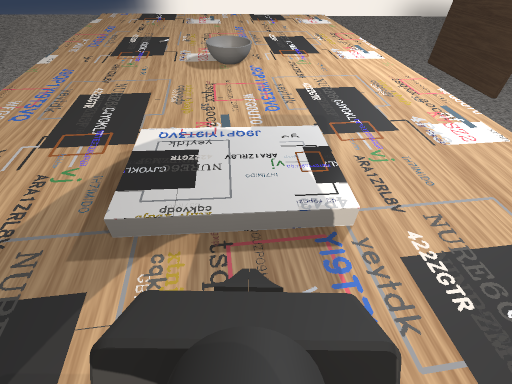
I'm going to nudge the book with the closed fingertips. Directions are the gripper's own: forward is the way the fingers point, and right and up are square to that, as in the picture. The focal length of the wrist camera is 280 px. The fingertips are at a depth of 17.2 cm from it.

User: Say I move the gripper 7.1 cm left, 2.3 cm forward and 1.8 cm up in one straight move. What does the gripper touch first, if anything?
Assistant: Nothing
